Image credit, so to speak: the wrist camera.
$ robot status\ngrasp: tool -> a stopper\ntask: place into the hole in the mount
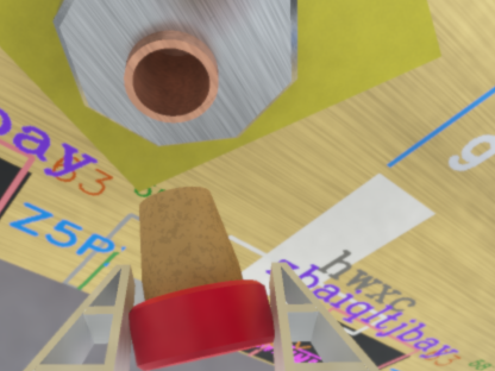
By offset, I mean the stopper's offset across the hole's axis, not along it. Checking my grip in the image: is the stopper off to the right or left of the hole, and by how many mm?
Right, 2 mm
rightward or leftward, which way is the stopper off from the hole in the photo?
rightward
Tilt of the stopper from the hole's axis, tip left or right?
Left
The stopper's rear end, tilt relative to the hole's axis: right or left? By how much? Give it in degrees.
15 degrees right
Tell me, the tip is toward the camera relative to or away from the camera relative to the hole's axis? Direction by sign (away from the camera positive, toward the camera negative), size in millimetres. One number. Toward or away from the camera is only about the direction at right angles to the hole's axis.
-3
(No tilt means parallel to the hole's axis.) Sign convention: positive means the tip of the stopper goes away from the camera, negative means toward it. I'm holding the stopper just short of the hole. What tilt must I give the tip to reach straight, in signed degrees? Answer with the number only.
25
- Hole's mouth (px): x=171, y=84
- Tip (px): x=174, y=200
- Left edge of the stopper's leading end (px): x=139, y=207
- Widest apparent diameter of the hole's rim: 78 px
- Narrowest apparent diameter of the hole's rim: 68 px
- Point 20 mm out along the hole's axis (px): x=167, y=136
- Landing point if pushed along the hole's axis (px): x=181, y=73
